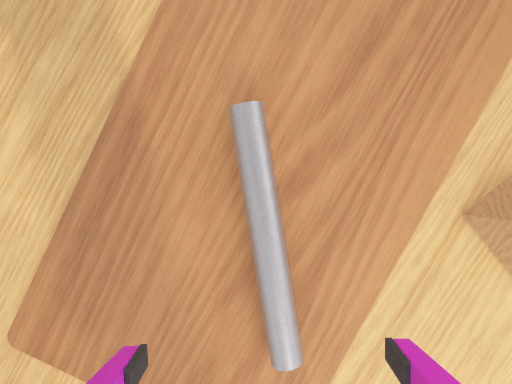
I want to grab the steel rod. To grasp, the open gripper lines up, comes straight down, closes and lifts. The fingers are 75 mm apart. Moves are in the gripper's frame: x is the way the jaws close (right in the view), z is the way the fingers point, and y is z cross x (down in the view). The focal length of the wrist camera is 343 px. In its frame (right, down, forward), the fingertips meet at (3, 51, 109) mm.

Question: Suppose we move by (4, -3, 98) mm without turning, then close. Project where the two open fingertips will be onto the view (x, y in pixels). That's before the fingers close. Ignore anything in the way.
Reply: (206, 258) and (331, 254)

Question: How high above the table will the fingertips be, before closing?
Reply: 16 mm

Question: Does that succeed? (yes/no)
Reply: no
